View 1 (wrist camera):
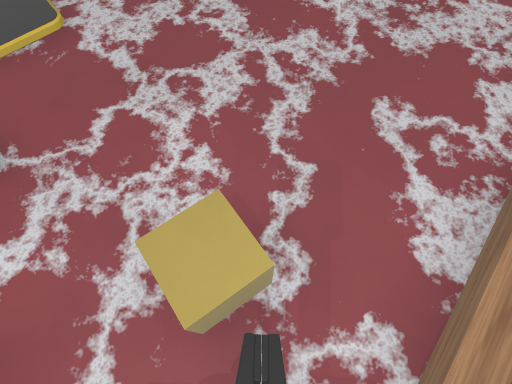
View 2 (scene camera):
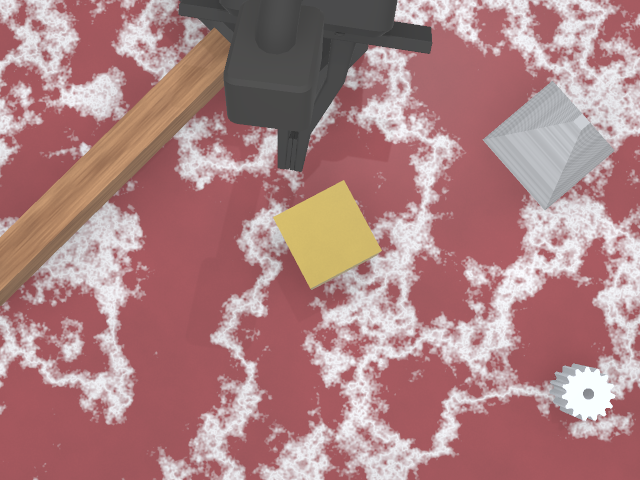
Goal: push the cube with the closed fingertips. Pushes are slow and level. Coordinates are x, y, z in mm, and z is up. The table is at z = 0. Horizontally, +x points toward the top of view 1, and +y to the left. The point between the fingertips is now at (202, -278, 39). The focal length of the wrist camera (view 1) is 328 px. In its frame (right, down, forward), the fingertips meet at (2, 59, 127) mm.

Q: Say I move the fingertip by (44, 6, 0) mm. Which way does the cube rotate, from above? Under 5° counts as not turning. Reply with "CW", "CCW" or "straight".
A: CCW
